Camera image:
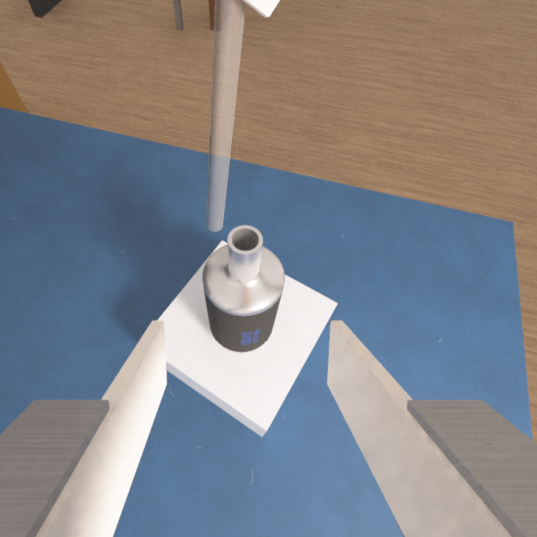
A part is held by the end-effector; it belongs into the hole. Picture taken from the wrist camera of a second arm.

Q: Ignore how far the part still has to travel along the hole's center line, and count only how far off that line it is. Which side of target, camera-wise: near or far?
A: Far.

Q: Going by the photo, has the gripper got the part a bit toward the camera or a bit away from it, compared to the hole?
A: A bit away from the camera, 2 mm.

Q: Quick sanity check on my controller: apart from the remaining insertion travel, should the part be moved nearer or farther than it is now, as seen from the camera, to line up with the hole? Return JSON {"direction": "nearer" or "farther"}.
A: {"direction": "nearer"}

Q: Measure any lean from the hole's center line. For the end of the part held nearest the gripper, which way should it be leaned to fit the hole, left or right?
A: left

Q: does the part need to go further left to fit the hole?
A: no

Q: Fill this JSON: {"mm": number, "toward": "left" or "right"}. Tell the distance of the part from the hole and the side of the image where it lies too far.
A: {"mm": 17, "toward": "left"}

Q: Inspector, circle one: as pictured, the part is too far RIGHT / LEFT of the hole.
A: Left
